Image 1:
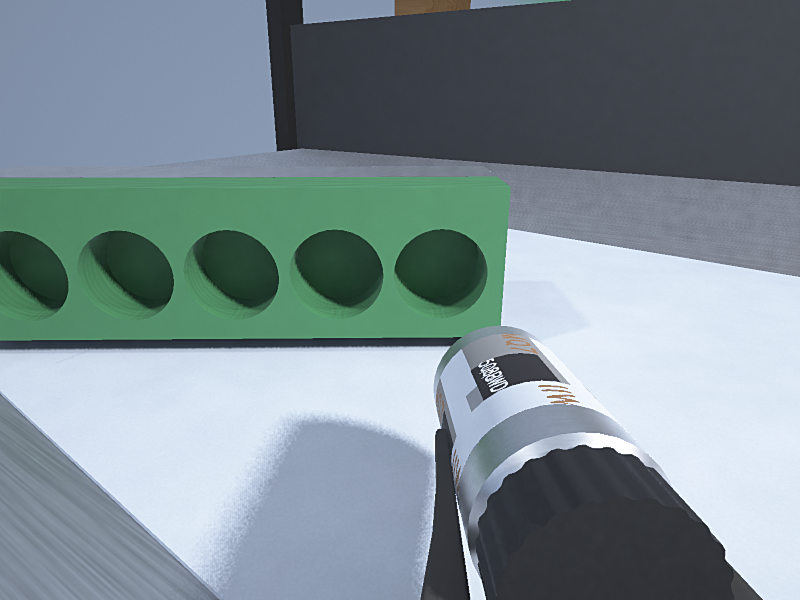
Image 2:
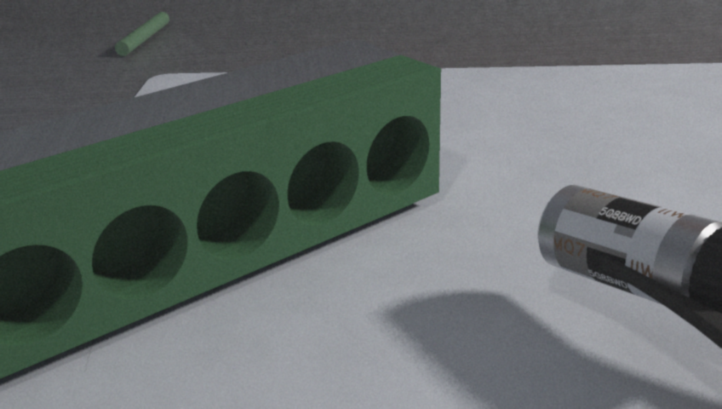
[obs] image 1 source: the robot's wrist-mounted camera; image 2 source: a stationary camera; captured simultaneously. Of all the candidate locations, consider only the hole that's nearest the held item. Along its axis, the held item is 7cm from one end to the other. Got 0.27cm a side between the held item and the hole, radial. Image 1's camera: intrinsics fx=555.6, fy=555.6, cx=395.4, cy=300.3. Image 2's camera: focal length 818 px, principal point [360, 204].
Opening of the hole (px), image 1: [440, 275]
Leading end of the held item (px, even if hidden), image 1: [495, 383]
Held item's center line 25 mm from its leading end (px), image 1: [520, 431]
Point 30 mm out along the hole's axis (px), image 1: [449, 303]
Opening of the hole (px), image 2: [398, 156]
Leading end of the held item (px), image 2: [561, 224]
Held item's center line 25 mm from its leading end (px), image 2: [621, 242]
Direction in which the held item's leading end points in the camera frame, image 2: [-0.62, -0.23, 0.75]
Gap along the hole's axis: 82.0 mm
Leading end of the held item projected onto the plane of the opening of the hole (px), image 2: [408, 153]
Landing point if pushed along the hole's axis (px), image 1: [455, 276]

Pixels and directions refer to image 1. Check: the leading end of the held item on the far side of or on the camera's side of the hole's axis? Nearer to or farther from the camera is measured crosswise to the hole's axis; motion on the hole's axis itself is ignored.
Far side

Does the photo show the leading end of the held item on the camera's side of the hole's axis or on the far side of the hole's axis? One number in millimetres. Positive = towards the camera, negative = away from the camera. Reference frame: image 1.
-2.3

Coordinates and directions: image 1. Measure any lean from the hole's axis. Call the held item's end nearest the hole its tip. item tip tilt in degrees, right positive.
-3

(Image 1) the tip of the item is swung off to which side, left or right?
left

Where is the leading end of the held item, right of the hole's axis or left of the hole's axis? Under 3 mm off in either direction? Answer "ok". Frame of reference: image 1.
Right

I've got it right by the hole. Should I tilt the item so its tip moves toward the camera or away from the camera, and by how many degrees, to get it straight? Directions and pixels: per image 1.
Tip toward the camera, 7°

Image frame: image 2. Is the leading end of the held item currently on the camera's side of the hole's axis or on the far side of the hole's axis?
Far side

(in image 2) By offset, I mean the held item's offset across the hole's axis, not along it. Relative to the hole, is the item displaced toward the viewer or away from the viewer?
Away from the viewer

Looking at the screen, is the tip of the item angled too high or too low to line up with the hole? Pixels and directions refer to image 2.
Too low

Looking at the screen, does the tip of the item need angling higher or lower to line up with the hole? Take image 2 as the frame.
Higher

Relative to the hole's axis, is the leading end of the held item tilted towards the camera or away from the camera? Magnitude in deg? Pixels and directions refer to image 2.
4° away

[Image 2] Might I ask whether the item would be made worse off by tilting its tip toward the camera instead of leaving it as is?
No
